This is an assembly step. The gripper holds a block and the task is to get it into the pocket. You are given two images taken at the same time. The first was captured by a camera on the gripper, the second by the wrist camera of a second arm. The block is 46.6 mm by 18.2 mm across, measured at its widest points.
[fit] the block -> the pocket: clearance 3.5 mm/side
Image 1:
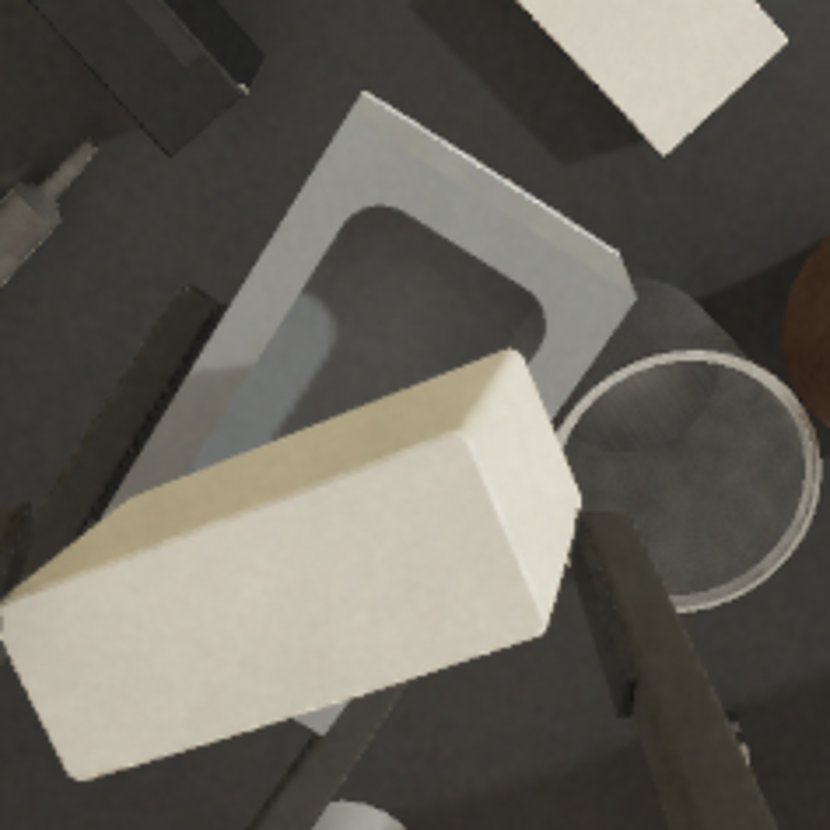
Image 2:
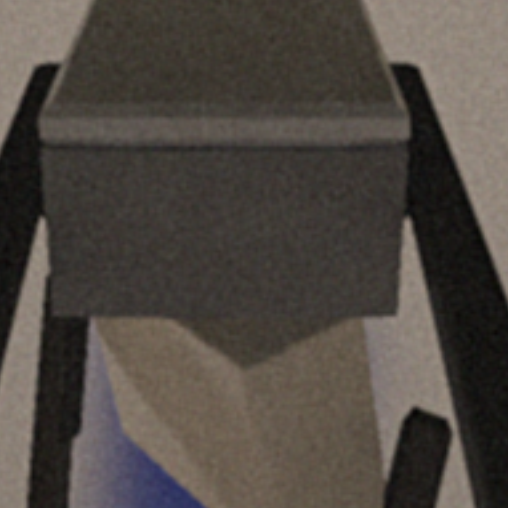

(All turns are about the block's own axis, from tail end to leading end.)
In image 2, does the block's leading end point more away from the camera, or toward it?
Toward
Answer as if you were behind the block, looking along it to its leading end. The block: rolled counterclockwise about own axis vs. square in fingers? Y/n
Yes
